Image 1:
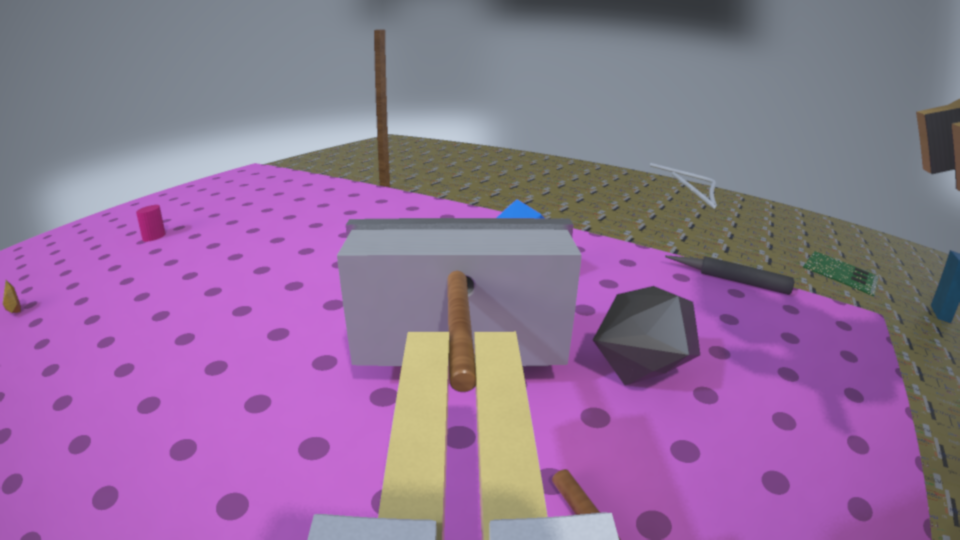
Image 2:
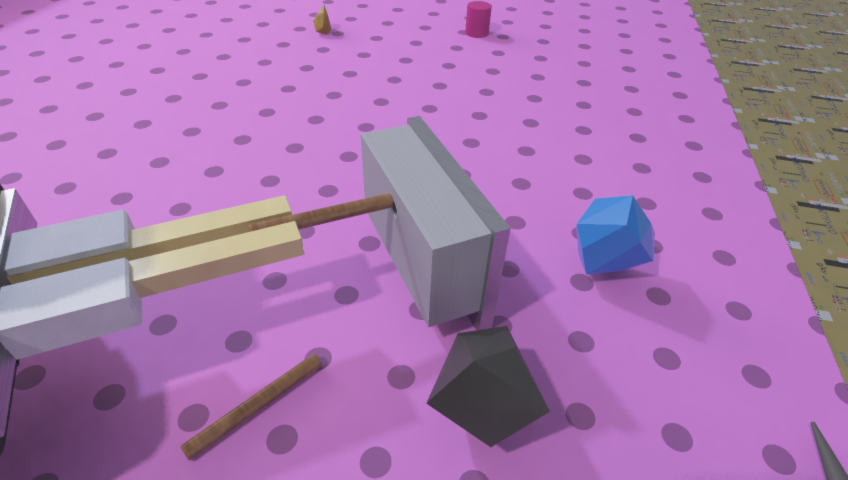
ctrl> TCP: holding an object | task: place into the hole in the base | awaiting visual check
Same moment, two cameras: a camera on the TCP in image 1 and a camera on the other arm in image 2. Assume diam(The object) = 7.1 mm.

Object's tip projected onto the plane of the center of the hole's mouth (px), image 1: (456, 278)
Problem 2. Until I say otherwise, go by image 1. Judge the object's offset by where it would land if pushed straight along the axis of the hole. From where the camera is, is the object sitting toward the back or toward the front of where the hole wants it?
front
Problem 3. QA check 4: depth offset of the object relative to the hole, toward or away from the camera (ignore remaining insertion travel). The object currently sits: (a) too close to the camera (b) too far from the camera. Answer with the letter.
a
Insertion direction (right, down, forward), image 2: [0.92, -0.25, 0.30]
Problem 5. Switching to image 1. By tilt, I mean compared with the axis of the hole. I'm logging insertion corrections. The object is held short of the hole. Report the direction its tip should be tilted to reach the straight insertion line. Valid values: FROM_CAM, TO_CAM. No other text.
TO_CAM
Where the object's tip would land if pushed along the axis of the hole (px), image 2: (391, 199)
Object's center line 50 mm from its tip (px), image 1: (461, 350)
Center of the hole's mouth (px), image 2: (393, 208)
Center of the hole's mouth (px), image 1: (463, 286)
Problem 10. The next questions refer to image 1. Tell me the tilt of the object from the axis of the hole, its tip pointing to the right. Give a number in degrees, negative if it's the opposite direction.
-2
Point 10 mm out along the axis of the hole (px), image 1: (463, 299)
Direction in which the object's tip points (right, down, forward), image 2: [0.90, -0.24, 0.36]
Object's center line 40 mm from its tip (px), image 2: (308, 219)
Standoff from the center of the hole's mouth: 0 mm
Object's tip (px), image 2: (390, 200)
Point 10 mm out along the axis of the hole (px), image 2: (373, 213)
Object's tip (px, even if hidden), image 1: (456, 278)
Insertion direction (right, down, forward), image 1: [-0.02, -0.44, 0.90]
